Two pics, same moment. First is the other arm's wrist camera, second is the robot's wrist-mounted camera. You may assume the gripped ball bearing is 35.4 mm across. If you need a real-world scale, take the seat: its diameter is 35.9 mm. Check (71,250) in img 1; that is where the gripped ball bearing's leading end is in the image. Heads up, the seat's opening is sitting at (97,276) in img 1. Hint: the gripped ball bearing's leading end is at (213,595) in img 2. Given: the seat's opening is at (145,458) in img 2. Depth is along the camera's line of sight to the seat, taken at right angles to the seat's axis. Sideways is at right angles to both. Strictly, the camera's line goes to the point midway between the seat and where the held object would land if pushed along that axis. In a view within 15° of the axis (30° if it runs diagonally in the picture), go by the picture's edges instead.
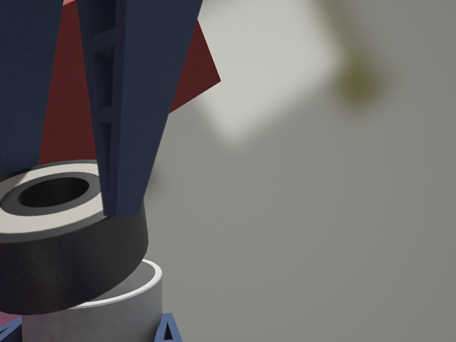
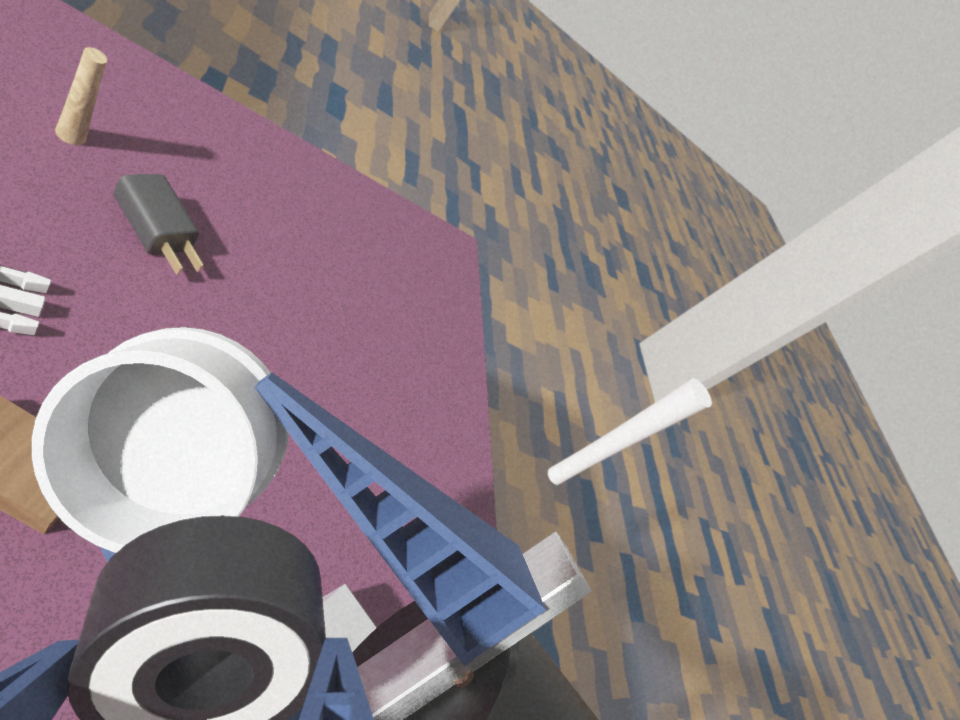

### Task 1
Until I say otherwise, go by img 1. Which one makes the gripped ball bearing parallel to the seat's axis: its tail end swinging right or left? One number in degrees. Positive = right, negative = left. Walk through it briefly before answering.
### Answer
Leading end at (71,250)
10 mm back along its center line: (61,214)
If it were straight, that would be at (70,208)
The difference has a component of 7.9 px left
At about 5.01 px/mm, that's 7.9 / 5.01 = 1.6 mm
Its tail end leans asin(1.6 / 10) = 9° that way, so its leading end points right
=> +9
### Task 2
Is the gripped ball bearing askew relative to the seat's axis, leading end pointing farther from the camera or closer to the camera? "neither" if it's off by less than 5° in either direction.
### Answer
farther
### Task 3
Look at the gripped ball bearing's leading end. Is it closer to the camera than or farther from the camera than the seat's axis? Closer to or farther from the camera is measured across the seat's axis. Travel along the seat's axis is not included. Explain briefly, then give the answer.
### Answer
Img 1: leading end at (71,250), seat at (97,276)
Img 2: leading end at (213,595), seat at (145,458)
Let g be the gap along the axis, d the offset away from img 1's camera, and s the offset to the right in img 1
s ≈ -6.3 mm
In img 1 it looks 6.5 mm out along the axis: 0.94 g + 0.34 d + 0.01 s = 6.5
In img 2 it looks 24.8 mm across the axis (down is positive): -0.96 d - 0.3 s = 24.8
Solving: g = 15.6 mm, d = -23.9 mm
=> closer
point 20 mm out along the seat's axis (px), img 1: (96,214)
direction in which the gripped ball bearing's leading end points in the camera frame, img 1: [-0.01, 0.91, 0.42]
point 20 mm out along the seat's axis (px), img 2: (90,500)
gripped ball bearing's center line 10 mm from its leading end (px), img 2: (208,646)
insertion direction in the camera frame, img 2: [-0.08, -0.18, 0.98]
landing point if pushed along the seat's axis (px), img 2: (239,551)
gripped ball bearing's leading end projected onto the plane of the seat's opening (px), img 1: (72,316)
